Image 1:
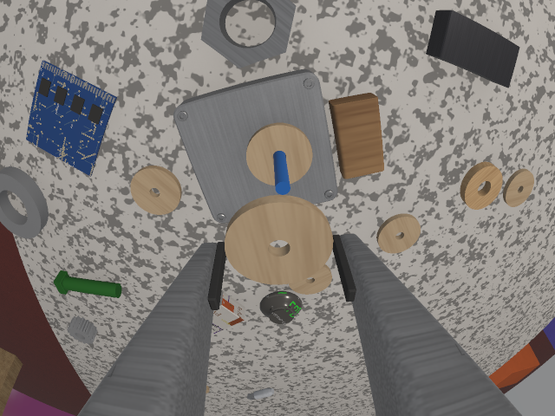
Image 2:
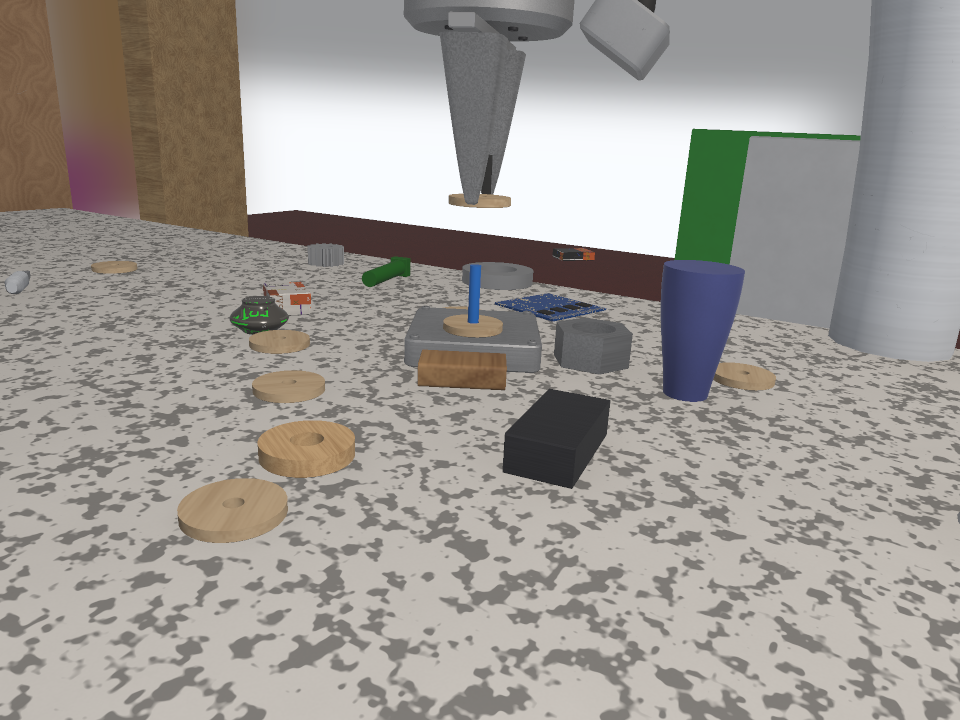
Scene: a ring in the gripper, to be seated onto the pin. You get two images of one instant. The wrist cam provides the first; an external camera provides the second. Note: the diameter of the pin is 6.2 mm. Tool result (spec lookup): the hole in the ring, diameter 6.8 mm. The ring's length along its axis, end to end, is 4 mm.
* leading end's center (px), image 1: [278, 239]
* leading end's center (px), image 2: [479, 204]
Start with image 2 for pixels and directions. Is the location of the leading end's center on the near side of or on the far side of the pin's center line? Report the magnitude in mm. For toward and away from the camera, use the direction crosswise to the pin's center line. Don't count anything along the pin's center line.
3.0 mm to the far side
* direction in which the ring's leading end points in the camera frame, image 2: [-0.04, 0.95, 0.31]
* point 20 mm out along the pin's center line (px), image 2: [477, 228]
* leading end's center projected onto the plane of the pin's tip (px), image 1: [275, 188]
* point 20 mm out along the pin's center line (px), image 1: [285, 216]
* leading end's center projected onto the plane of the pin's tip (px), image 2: [476, 264]
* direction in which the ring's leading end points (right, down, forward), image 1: [-0.03, -0.55, 0.83]
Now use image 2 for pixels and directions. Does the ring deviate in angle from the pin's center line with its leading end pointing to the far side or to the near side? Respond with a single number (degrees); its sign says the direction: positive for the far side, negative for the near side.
0
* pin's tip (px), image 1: [282, 188]
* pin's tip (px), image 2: [475, 265]
